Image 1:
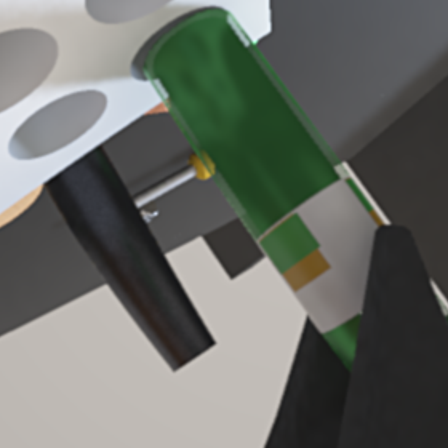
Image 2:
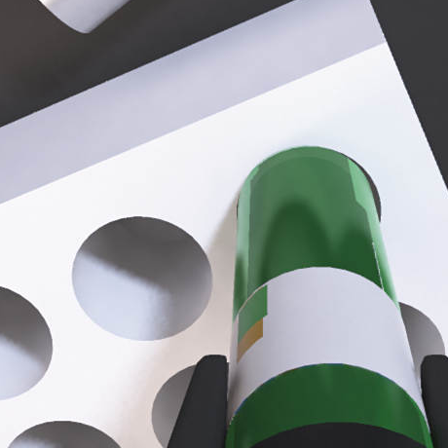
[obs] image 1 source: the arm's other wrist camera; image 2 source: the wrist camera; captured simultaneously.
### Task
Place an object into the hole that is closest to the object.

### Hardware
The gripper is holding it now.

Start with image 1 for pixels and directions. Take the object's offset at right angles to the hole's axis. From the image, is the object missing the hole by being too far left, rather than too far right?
No

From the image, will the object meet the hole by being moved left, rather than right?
Yes

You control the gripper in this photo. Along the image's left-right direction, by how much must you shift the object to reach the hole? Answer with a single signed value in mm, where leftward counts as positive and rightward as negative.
+1.6 mm
